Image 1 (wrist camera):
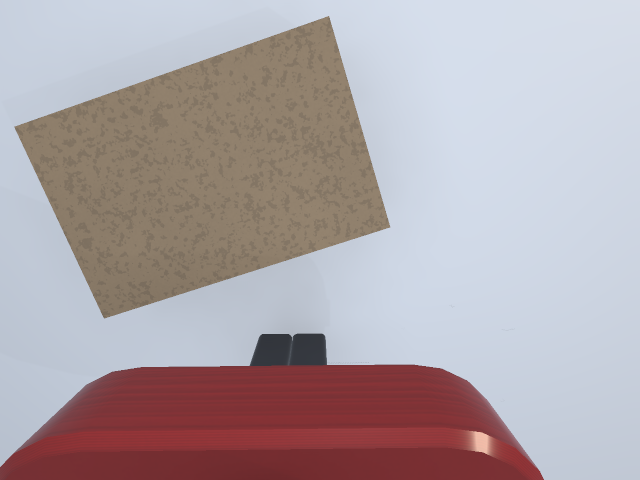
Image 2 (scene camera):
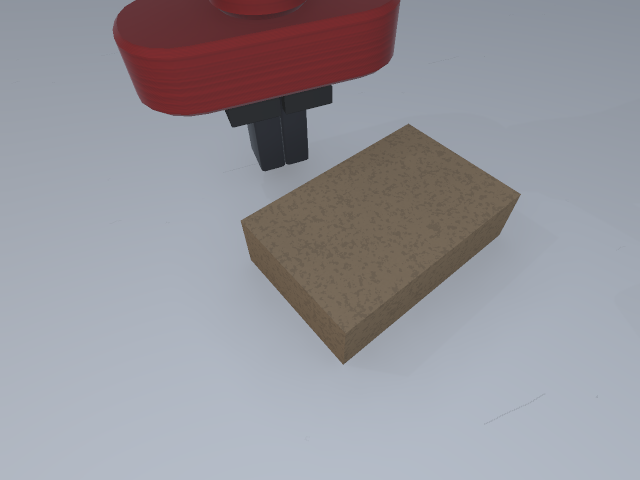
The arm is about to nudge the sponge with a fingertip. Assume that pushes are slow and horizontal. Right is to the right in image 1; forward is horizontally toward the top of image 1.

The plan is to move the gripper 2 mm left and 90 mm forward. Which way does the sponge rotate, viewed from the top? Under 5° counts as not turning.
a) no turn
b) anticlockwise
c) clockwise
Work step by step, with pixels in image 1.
The push goes from [293, 358] to [283, 127].
In image 1, it goes mostly up.
The center of mass is at [219, 177]. Projected to the push's height, it's at [224, 177].
The push's line passes right of the center of mass.
Pushing up, right of the center of mass, turns it counterclockwise.
Answer: b
